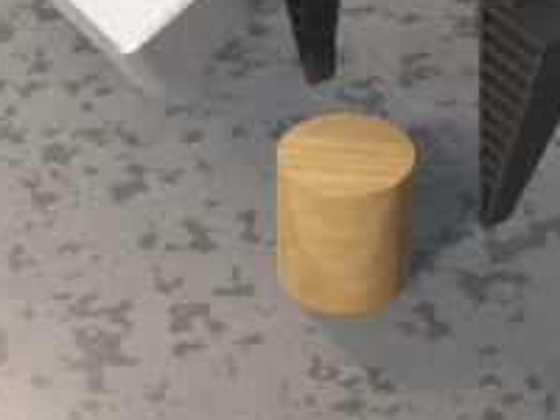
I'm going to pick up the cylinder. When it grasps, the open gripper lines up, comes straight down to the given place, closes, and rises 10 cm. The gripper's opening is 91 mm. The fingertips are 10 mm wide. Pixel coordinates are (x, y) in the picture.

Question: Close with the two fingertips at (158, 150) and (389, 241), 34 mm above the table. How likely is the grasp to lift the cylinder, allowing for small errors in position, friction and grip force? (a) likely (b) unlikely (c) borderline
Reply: c
